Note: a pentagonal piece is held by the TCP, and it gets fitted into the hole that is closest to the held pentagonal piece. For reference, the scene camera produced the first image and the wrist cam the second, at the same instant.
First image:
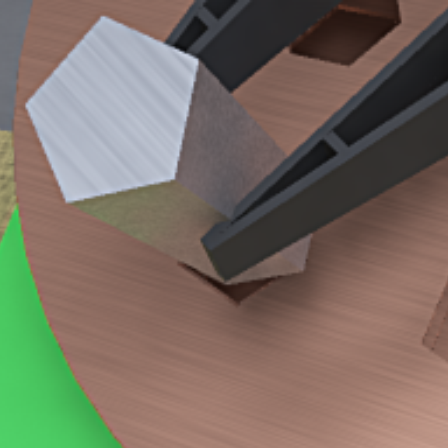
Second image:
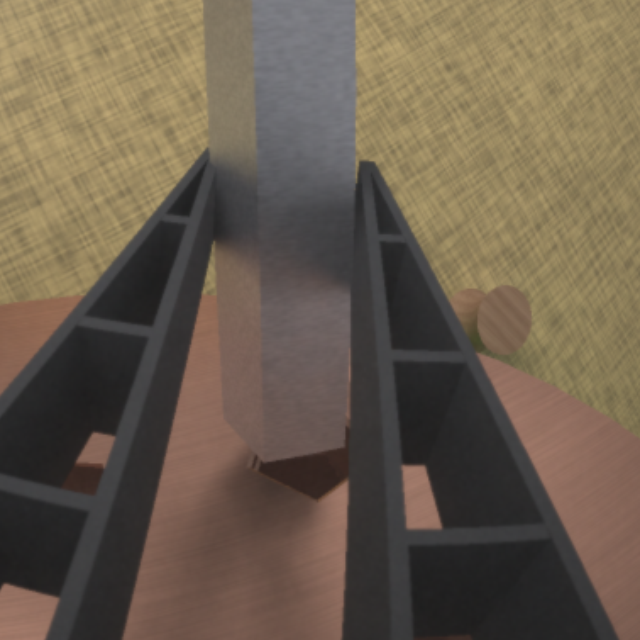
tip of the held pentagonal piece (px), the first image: (259, 225)
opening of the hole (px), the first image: (242, 242)
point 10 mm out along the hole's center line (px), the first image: (235, 225)
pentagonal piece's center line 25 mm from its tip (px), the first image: (231, 203)
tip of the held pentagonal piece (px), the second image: (289, 420)
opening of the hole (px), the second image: (309, 447)
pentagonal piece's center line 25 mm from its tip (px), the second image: (290, 331)
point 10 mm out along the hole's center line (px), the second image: (314, 423)
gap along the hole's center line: 14.6 mm
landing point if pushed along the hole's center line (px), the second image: (284, 455)
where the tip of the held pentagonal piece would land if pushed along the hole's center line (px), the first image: (268, 249)

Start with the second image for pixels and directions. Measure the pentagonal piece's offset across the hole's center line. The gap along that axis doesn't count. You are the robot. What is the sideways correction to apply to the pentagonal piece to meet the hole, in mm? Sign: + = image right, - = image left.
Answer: +5.5 mm

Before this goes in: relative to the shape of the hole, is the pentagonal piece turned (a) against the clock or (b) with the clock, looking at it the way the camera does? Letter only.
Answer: b

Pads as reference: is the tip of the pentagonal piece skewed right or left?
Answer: right

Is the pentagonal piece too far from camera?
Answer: No

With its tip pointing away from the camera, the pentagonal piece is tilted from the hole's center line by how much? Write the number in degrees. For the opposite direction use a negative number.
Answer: -11

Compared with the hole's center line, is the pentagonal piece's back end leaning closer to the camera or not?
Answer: no
